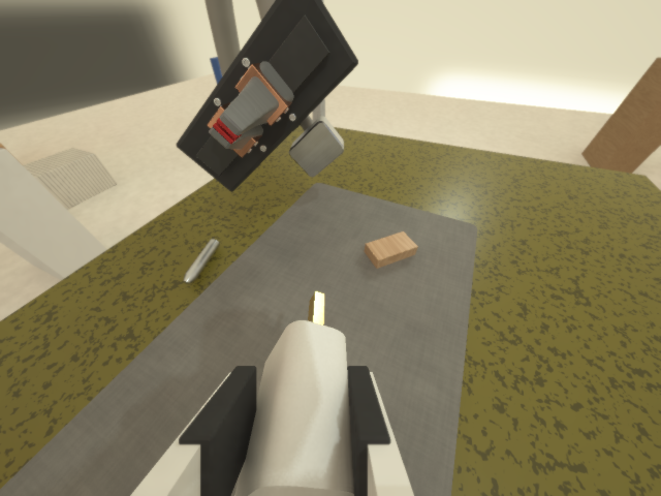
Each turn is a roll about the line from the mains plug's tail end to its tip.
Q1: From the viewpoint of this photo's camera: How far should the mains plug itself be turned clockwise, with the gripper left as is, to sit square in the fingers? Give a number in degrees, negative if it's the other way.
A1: -25
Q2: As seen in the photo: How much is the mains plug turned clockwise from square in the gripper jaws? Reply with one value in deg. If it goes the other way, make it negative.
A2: 25
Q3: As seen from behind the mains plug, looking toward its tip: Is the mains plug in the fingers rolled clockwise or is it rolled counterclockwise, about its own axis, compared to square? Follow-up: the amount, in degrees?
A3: clockwise, 25 degrees
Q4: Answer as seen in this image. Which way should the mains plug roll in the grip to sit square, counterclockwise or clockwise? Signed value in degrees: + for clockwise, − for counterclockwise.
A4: -25
